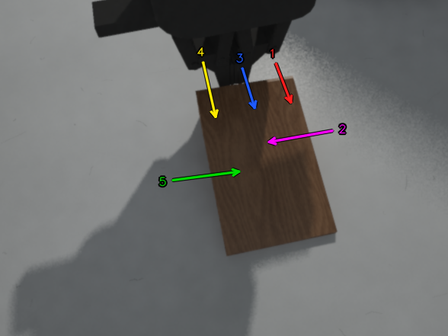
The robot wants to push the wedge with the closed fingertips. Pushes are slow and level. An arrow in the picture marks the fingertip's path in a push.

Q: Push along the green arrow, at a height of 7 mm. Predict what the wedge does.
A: It slides, and turns counterclockwise by about 10° (seen from above).
